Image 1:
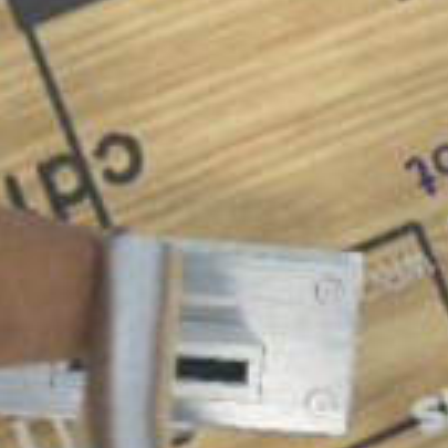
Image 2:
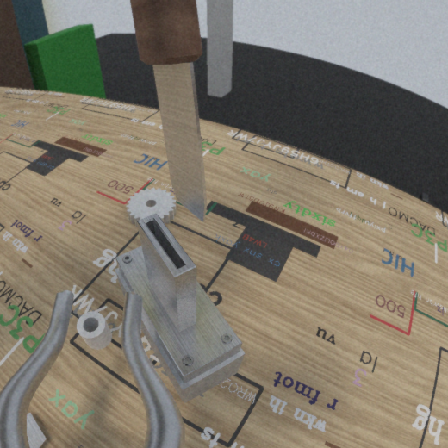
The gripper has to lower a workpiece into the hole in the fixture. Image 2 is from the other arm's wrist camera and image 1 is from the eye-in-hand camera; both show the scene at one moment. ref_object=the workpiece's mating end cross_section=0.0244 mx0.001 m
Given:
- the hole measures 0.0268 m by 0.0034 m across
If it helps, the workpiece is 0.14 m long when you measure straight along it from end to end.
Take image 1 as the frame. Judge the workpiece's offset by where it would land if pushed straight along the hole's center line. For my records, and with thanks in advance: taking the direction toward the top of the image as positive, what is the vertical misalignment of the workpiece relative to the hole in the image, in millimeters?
+11.2 mm
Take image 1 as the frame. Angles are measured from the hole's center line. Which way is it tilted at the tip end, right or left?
right
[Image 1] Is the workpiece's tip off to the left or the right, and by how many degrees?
The right, 12°
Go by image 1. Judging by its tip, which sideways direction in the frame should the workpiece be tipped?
Left
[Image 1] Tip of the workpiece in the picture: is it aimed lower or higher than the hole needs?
lower
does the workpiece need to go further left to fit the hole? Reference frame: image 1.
yes
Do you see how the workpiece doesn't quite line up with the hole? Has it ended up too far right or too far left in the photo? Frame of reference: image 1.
It's ended up too far right.
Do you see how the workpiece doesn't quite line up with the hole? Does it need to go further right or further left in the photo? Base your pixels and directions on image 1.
It needs to go further left.
